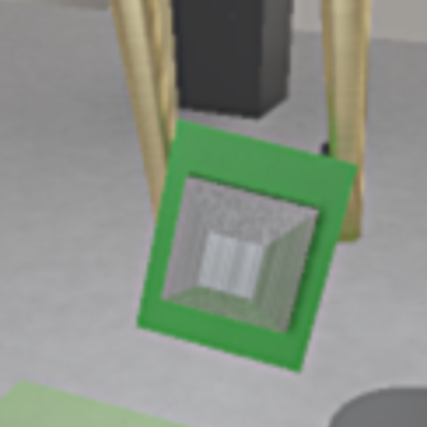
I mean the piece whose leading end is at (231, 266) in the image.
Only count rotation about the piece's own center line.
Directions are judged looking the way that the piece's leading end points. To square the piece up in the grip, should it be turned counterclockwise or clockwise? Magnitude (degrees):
clockwise, 17.7°
